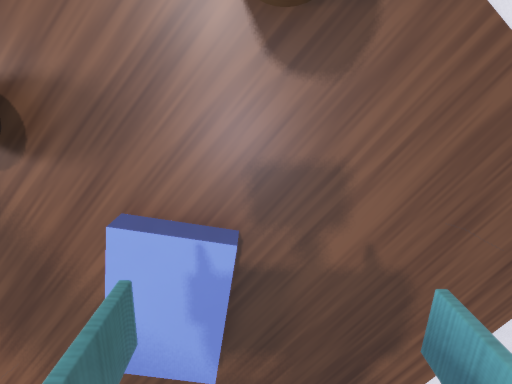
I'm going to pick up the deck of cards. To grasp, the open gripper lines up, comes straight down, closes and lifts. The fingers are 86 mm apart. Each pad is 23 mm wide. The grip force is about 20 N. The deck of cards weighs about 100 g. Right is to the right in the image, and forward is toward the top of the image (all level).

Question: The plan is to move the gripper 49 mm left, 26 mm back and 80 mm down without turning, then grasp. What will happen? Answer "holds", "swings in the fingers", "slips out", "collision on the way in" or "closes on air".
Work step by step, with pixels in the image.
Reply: Open fingertips: (106, 256) and (258, 260)
Their height above the table: 10 mm
Way in: clear.
The fingers overlap it by 9 mm from their tips.
Width at the pads: 71 mm
Once gripped, the pads press on it about 10° from head-on.
Weight: about 100 g
Center of mass: (170, 301), 30 mm horizontally from the middle of where it's gripped
The pads can hold that.
Answer: holds

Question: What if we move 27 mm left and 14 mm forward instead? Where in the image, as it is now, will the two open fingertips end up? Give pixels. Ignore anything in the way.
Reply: (33, 268) and (338, 277)

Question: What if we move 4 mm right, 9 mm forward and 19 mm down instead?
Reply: (164, 252) and (413, 259)

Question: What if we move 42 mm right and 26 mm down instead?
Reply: (272, 264) and (498, 271)

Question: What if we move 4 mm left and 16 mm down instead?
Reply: (141, 281) and (390, 288)
